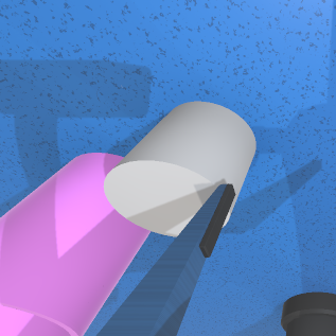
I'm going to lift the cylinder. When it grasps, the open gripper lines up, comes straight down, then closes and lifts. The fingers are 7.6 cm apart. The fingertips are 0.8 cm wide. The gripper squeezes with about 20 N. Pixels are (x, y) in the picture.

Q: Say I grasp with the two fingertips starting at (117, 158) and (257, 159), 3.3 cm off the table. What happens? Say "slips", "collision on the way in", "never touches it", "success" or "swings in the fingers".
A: success
